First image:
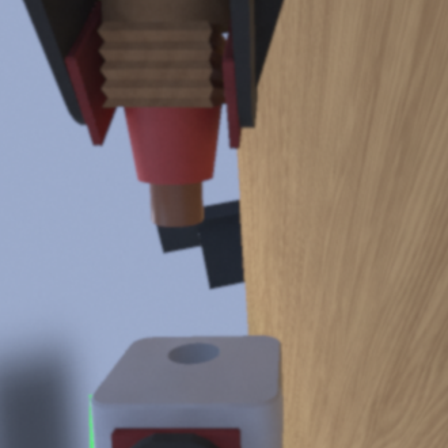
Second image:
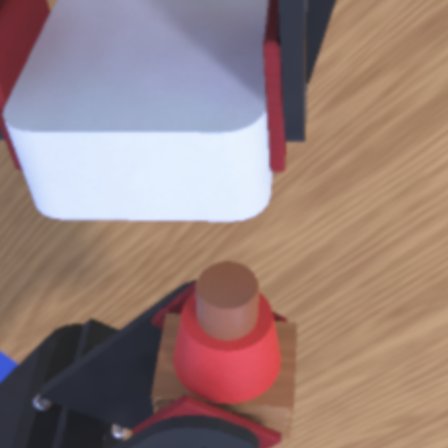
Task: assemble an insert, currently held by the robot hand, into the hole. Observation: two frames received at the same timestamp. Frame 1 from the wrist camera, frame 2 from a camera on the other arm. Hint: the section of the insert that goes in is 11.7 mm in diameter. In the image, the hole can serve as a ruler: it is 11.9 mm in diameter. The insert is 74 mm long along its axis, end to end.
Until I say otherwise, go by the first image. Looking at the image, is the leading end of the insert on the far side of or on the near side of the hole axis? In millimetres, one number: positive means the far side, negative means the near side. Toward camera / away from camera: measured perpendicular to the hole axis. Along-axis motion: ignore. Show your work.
The first image: tip at [177, 220], hole at [194, 353]
The second image: tip at [227, 284], hole at [204, 146]
Let g be the gap along the axis, d the offset away from the first image's camera, and s the offset to the right in the first image
s ≈ -2.1 mm
In the first image it looks 28.7 mm out along the axis: 0.92 g + 0.38 d = 28.7
In the second image it looks 0.8 mm across the axis (right is positive): 0.92 d + 0.39 s = 0.8
Solving: g = 30.5 mm, d = 1.8 mm
So: +1.8
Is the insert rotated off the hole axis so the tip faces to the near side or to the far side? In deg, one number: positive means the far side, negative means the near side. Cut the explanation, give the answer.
+5
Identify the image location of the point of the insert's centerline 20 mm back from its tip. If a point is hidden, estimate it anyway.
[174, 130]
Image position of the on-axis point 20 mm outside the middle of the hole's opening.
[189, 267]
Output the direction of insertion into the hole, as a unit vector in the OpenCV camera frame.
[0.04, 0.99, 0.12]
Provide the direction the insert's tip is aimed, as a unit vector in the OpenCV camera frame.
[0.00, 0.98, 0.21]
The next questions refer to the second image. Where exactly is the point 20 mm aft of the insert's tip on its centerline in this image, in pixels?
[227, 344]
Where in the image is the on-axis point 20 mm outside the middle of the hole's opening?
[216, 235]
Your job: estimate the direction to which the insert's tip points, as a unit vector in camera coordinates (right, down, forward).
[0.05, -0.64, -0.76]
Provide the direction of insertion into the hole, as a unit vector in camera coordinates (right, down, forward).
[-0.04, -0.68, -0.74]
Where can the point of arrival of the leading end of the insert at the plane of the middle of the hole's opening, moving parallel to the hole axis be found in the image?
[211, 156]
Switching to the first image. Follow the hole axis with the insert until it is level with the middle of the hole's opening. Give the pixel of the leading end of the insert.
[184, 350]
